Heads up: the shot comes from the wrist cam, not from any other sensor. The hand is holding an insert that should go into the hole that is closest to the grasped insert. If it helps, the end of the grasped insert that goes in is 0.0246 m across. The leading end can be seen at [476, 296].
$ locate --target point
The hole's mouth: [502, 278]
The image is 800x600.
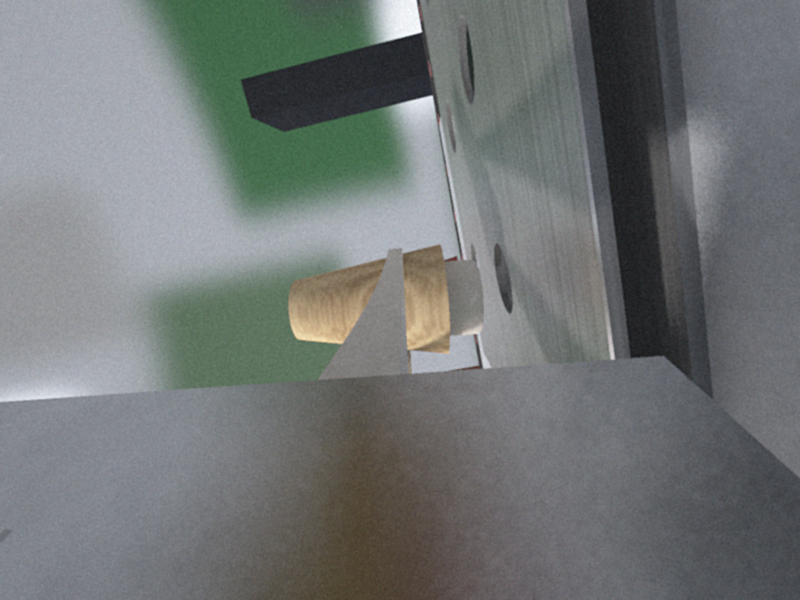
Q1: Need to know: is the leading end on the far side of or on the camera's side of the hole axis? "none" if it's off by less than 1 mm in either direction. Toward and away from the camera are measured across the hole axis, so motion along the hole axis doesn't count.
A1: Camera's side
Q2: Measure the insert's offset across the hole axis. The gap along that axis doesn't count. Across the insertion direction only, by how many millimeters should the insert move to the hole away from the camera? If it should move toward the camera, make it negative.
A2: +8.4 mm
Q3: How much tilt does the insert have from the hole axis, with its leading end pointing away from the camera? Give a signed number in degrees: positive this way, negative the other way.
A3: 3
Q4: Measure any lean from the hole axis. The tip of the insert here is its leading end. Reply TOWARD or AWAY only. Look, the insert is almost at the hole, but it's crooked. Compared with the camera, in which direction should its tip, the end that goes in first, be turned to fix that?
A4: TOWARD
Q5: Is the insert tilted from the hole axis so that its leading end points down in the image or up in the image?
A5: Down
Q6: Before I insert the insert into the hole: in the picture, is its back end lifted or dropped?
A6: Lifted
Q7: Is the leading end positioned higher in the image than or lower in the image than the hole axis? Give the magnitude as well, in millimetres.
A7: Lower, 4.3 mm
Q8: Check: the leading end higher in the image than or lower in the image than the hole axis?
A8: Lower
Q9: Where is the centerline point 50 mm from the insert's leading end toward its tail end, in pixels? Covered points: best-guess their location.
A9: [326, 307]
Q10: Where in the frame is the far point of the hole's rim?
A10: [496, 280]
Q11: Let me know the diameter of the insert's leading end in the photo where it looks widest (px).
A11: 70 px
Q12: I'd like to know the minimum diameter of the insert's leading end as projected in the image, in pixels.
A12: 12 px
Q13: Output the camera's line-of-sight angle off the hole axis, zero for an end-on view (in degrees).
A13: 80°
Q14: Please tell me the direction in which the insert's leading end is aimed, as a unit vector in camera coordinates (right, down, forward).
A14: [1.00, -0.08, -0.04]
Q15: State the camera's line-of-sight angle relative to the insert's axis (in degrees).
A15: 81°
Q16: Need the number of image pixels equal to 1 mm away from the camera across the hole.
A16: 0.5
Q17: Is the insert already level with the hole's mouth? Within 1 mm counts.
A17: No
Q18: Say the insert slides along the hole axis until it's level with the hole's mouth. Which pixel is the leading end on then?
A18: [509, 290]
